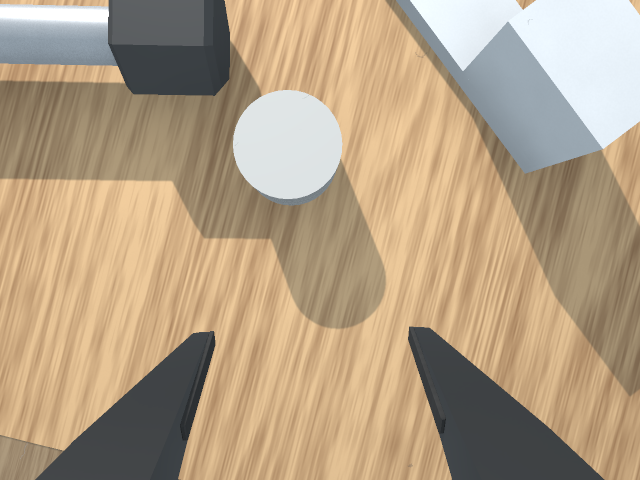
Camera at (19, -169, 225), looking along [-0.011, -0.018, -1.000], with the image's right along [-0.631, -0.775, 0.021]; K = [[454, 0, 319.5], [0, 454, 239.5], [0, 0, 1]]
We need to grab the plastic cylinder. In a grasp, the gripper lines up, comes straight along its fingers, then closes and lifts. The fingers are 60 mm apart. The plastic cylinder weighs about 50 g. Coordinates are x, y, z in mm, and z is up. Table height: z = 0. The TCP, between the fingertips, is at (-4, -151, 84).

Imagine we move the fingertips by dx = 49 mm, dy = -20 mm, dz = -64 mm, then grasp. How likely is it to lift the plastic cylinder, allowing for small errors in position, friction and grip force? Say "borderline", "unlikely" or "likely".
unlikely

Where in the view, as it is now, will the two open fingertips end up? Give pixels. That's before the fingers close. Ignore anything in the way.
(209, 193) and (342, 191)

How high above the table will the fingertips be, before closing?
20 mm

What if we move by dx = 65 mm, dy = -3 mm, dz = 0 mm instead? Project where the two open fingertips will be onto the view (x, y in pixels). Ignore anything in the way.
(90, 167) and (285, 164)

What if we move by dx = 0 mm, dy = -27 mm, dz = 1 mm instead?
(282, 282) and (475, 278)

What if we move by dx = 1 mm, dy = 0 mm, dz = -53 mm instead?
(239, 308) and (380, 305)

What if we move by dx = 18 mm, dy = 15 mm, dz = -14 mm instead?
(153, 315) and (330, 311)
